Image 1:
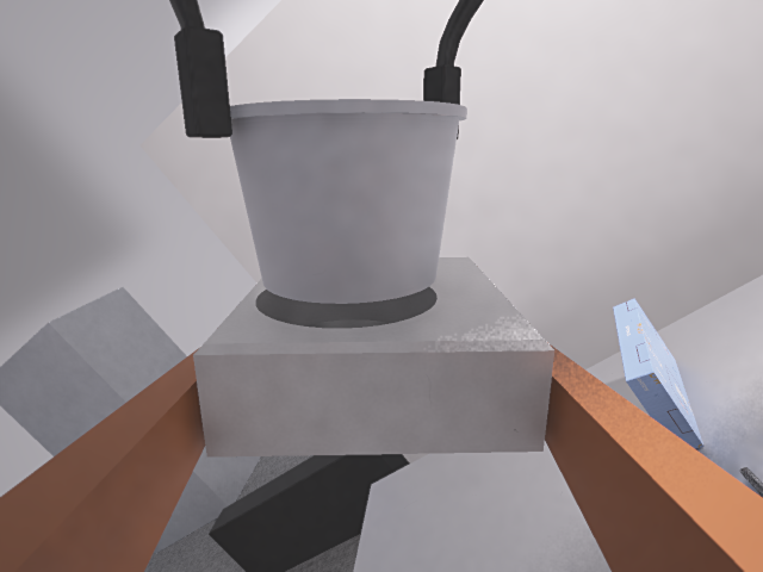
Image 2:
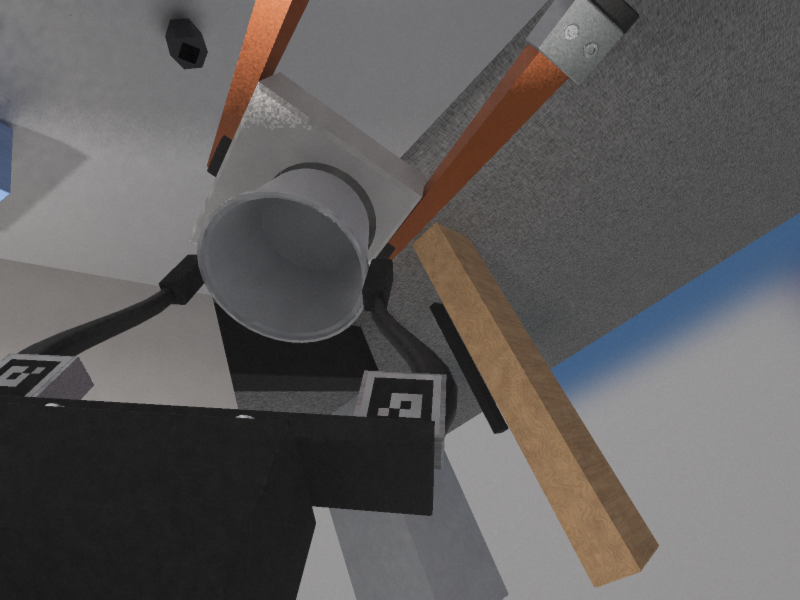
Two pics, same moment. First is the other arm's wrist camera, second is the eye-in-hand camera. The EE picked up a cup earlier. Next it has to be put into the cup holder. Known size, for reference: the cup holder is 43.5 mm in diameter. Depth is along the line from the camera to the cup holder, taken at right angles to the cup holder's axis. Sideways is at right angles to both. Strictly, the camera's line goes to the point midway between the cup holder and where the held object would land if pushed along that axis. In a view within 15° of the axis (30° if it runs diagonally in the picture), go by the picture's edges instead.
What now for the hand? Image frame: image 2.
It's lined up and straight, so guide it straight in.
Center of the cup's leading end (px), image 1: (350, 275)
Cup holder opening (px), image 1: (347, 294)
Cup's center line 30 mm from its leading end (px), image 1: (345, 144)
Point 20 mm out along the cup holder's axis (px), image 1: (345, 212)
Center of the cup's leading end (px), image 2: (314, 223)
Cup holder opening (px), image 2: (319, 219)
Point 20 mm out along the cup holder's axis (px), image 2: (304, 244)
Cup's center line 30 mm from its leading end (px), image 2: (290, 264)
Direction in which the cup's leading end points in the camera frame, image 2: [0.09, -0.56, 0.82]
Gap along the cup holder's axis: 5.0 mm
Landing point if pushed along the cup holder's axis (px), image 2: (317, 218)
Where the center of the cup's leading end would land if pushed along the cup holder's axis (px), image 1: (351, 295)
